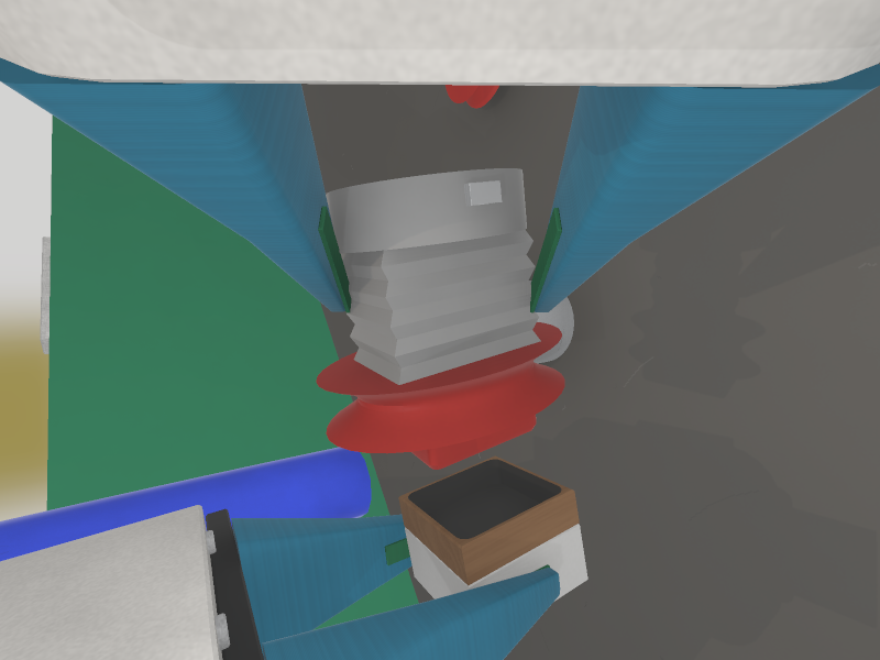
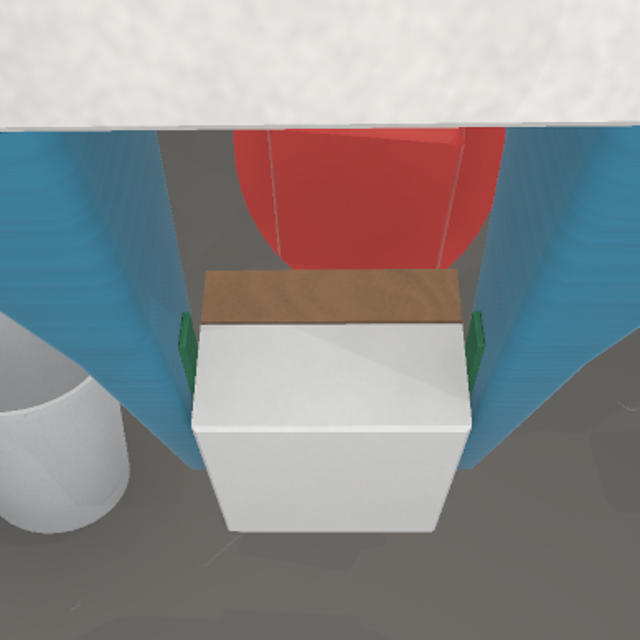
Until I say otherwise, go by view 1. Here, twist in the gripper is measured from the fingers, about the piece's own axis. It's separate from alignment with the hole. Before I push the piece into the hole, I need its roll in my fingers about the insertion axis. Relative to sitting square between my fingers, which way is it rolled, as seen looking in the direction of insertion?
Counterclockwise

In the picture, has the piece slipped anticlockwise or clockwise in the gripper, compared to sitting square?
anticlockwise

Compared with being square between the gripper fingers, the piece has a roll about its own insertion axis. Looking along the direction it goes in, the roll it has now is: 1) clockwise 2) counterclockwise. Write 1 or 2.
2

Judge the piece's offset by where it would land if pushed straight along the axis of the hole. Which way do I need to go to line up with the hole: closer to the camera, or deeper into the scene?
Deeper into the scene.

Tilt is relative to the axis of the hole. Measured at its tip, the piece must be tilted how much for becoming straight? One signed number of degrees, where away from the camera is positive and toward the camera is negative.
-6.5°

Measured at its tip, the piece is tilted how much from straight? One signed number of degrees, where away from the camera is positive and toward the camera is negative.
+6.5°

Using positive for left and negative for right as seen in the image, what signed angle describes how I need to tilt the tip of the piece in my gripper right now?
-3.0°

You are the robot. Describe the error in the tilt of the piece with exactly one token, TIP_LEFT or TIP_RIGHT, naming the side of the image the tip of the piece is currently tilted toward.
TIP_LEFT

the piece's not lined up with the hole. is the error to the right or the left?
to the left

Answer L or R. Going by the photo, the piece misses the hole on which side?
L
